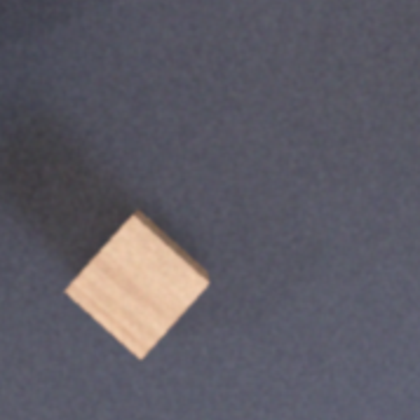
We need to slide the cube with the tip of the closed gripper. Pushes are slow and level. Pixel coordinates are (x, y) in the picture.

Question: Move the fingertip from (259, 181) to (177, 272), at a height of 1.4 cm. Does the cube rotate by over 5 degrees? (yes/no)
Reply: yes
